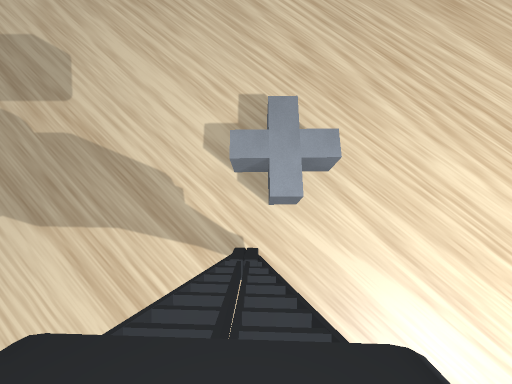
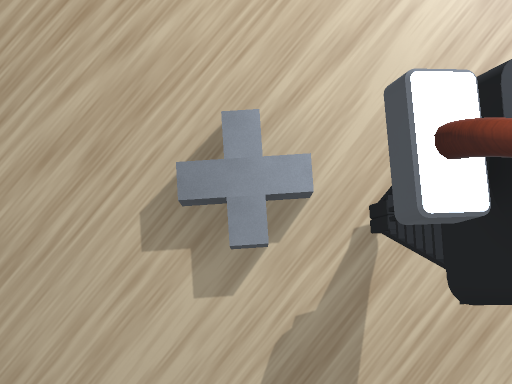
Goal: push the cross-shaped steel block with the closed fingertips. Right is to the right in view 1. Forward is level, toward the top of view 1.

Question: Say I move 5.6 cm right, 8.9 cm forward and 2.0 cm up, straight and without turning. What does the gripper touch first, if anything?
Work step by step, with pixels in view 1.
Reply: Path of the gripper's tip: [246, 256] to [324, 126]
Height above the table: 1.2 cm to 3.2 cm
After 4.0 cm, a finger hits the cross-shaped steel block at [269, 198].
Answer: The cross-shaped steel block

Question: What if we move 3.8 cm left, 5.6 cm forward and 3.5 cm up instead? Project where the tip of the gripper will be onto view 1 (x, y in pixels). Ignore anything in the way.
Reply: [180, 163]

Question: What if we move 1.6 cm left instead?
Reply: [224, 256]
